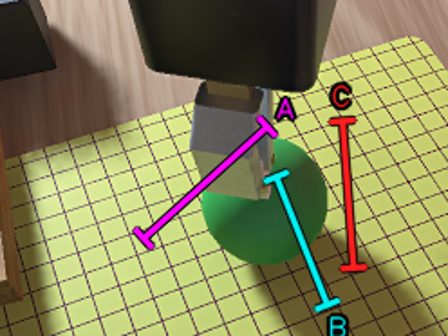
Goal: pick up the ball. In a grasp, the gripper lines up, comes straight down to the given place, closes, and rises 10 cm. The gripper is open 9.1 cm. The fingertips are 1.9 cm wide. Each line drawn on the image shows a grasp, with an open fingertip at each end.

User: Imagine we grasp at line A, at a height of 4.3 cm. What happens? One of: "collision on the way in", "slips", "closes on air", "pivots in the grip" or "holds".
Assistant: slips
